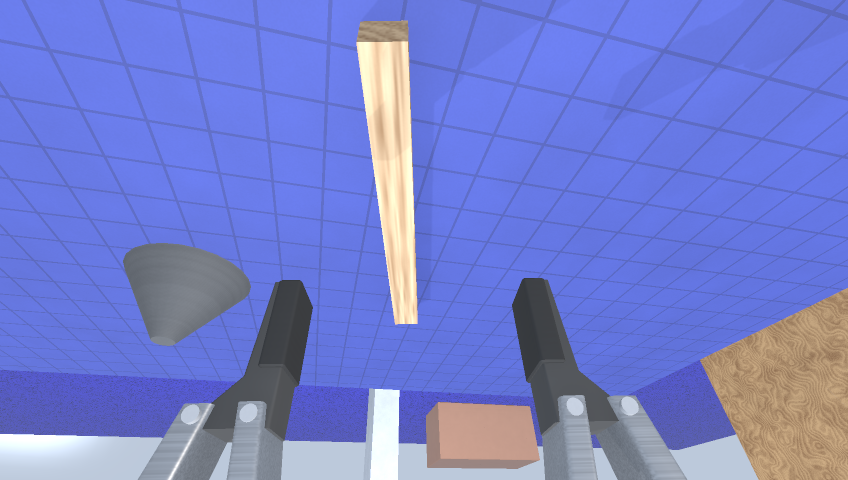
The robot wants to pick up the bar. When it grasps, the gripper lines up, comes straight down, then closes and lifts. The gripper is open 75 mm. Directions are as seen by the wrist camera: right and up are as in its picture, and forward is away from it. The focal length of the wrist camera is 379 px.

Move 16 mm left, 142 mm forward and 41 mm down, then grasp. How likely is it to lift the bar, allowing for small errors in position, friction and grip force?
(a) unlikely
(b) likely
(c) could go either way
c
